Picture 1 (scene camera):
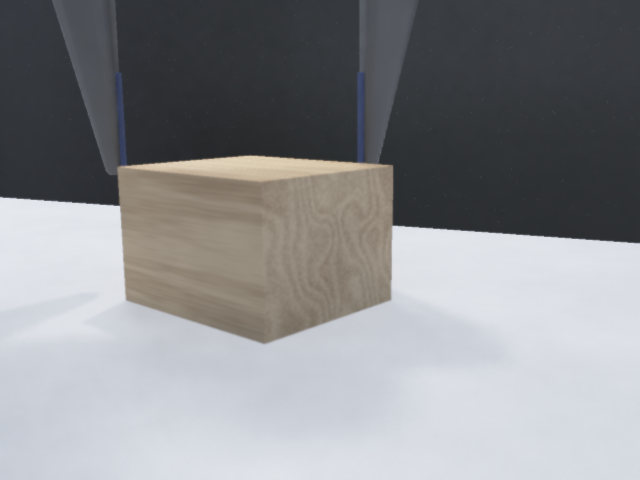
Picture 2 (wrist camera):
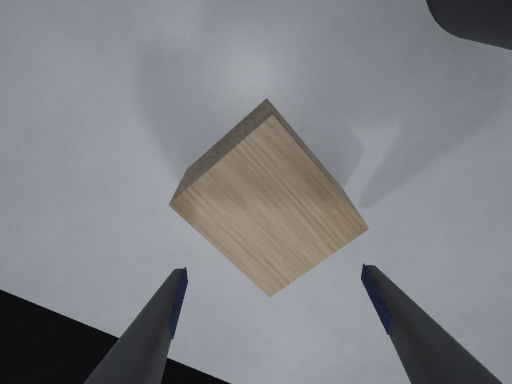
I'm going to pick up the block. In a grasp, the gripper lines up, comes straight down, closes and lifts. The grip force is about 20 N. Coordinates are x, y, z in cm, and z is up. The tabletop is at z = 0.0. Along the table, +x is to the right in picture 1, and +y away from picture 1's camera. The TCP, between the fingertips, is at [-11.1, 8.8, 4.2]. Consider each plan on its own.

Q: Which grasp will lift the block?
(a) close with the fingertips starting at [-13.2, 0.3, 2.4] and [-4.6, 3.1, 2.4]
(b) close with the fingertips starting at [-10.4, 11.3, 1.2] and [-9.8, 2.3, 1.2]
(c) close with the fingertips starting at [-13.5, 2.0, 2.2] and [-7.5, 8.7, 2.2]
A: (c)

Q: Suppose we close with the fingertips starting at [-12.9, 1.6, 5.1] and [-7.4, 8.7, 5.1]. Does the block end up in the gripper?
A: No.

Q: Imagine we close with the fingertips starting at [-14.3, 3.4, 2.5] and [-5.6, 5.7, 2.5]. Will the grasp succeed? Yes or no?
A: Yes
